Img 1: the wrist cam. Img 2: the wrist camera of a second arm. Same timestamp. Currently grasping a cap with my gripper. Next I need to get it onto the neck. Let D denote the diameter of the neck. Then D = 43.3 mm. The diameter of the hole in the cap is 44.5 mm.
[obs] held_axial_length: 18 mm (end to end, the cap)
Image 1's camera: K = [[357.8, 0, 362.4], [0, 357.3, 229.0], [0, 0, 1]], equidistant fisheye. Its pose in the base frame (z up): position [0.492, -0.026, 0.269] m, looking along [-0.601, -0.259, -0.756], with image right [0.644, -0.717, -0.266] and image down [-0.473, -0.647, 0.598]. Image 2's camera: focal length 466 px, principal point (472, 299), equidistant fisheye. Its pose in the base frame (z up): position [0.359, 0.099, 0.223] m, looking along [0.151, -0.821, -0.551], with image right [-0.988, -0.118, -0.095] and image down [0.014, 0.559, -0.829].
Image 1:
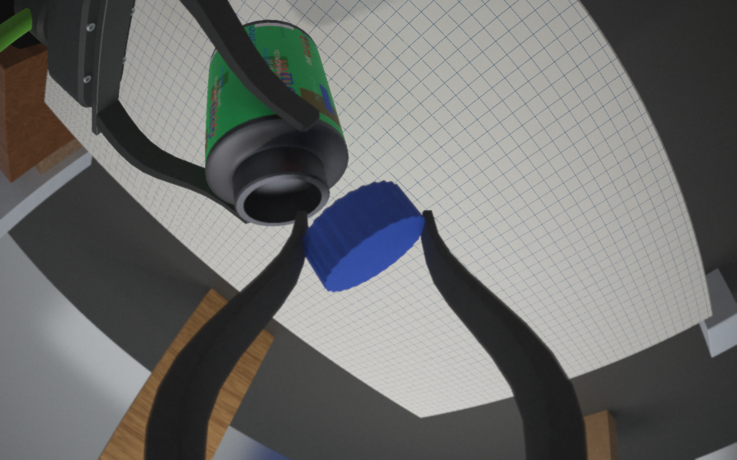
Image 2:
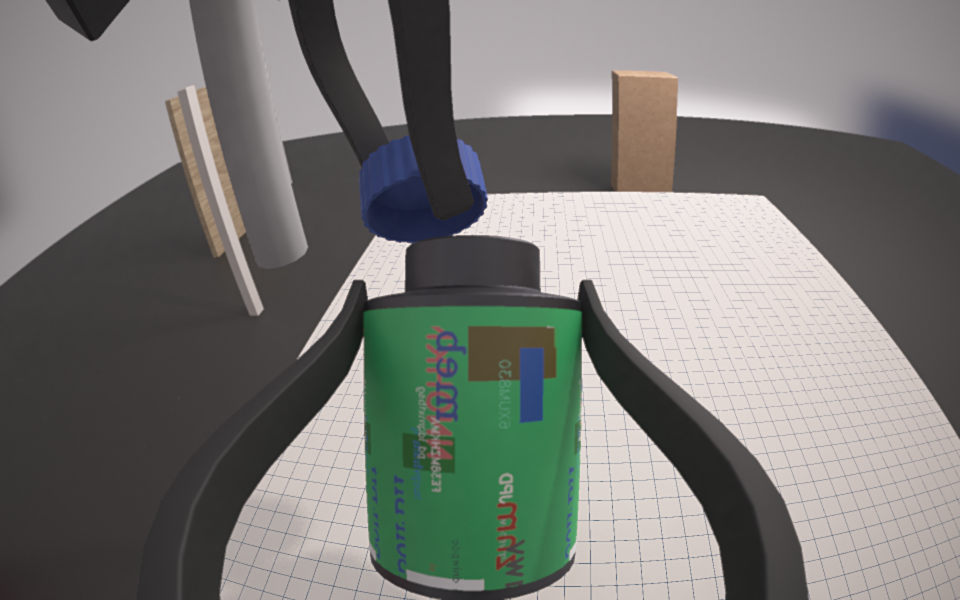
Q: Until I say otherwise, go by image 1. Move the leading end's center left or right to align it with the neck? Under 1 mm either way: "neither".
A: Left
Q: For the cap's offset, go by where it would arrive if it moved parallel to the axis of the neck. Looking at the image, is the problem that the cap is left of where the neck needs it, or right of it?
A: It's right of it.
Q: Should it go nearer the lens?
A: No
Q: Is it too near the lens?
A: Yes
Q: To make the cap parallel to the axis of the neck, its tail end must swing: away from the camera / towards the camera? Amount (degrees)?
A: 0°
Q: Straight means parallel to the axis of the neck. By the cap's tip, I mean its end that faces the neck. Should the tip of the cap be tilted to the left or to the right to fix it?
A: The tip should be tilted to the right.
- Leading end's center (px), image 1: (352, 222)
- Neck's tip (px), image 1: (282, 203)
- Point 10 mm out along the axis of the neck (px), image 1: (286, 222)
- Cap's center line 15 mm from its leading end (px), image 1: (372, 250)
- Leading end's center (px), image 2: (425, 212)
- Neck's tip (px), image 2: (472, 249)
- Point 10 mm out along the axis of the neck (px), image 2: (472, 219)
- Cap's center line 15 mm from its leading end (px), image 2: (420, 180)
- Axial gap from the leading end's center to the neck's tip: 18.5 mm
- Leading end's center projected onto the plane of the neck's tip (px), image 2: (424, 260)
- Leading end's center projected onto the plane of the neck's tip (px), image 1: (342, 185)
